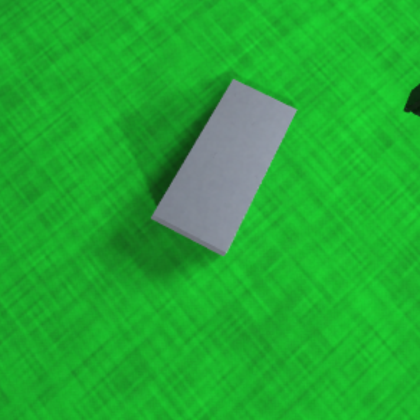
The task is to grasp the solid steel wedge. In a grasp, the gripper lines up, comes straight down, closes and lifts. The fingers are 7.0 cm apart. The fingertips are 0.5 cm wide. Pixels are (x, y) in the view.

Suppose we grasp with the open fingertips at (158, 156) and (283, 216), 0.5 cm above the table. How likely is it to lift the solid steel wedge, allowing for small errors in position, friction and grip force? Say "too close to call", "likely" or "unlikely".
likely
